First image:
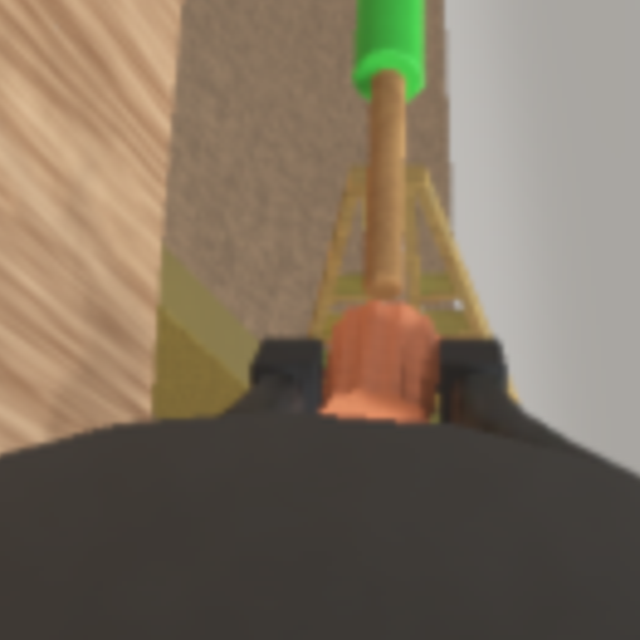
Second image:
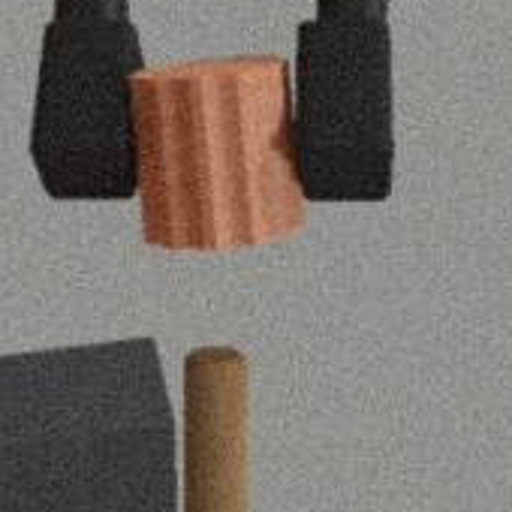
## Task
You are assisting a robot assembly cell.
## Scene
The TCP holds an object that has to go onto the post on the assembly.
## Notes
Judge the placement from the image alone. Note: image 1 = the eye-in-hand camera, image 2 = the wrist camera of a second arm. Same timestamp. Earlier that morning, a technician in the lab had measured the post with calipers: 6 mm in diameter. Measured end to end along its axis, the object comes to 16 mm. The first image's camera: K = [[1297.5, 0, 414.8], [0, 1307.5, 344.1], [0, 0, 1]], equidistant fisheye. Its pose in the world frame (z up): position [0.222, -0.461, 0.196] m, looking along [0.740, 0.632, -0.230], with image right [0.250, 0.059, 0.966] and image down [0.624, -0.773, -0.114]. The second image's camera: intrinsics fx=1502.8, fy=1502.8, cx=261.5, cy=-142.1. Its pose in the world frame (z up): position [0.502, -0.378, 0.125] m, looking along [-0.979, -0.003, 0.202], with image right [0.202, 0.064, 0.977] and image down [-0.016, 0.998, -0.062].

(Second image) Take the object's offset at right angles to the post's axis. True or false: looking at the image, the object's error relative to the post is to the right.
True

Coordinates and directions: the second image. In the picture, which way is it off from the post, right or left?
right

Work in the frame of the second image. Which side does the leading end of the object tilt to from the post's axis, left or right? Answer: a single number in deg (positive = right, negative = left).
5

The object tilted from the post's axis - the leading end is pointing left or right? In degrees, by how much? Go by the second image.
Right, 5 deg
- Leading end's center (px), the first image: (386, 337)
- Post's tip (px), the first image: (383, 290)
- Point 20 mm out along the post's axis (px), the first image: (380, 395)
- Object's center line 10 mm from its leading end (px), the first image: (379, 392)
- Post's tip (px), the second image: (214, 353)
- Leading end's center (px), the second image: (224, 230)
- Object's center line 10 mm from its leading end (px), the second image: (213, 127)
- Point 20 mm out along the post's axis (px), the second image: (213, 143)
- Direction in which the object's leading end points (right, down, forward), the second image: [0.10, 0.99, -0.02]
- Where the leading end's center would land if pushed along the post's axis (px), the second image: (224, 346)
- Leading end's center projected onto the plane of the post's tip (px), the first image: (388, 279)

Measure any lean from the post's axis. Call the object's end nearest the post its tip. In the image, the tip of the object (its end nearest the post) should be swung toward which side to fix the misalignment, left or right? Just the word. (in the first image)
left

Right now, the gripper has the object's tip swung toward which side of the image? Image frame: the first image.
Right
